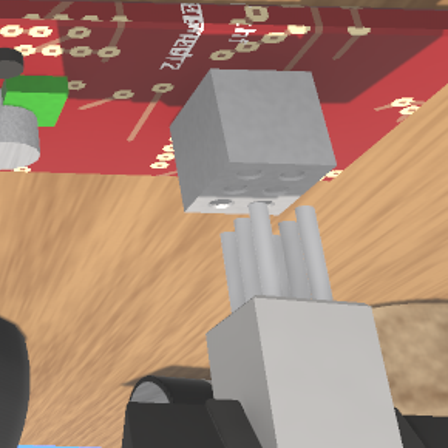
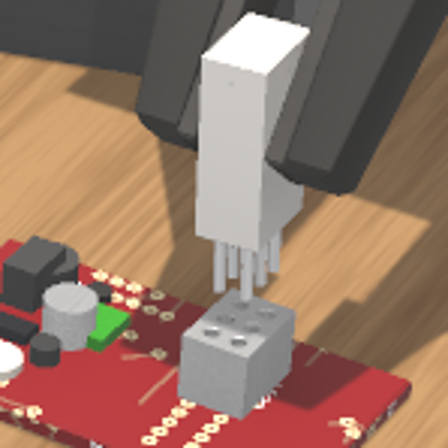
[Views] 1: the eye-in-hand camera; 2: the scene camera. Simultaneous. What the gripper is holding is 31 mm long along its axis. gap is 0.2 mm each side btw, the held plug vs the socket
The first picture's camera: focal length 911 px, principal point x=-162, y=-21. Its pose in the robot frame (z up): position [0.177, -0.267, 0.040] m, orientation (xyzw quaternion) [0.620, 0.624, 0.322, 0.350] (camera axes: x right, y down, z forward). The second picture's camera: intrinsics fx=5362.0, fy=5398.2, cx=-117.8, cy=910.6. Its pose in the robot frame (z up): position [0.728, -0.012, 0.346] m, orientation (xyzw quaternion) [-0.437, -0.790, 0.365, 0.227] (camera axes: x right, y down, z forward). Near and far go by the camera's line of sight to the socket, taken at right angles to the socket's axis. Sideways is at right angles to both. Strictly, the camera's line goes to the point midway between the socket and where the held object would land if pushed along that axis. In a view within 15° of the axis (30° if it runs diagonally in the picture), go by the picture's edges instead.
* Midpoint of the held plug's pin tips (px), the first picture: x=265, y=221
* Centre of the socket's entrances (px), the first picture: x=255, y=190
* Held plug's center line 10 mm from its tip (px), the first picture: x=287, y=353
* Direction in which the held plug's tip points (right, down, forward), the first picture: [0.09, -0.83, 0.55]
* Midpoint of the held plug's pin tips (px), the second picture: x=246, y=279
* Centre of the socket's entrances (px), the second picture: x=239, y=322
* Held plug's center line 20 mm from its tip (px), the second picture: x=253, y=125
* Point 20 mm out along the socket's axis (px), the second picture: x=254, y=172
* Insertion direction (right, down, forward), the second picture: [-0.04, 0.78, 0.63]
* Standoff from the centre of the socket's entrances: 3.8 mm
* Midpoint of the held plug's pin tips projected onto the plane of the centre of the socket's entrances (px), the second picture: x=243, y=307
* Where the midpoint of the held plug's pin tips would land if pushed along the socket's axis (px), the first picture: x=255, y=176
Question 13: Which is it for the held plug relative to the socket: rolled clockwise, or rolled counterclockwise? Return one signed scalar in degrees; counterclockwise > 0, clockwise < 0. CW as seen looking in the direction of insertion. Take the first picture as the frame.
1
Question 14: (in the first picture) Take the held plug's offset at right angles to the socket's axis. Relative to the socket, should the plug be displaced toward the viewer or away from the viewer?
Away from the viewer
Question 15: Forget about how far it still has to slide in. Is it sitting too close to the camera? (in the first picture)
Yes
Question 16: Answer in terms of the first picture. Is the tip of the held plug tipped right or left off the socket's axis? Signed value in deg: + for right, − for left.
3
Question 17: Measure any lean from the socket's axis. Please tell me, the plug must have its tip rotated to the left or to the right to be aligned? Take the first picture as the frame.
To the left.
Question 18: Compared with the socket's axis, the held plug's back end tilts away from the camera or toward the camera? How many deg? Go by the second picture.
1° away
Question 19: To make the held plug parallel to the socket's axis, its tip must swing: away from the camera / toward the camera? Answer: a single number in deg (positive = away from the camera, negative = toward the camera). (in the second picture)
1
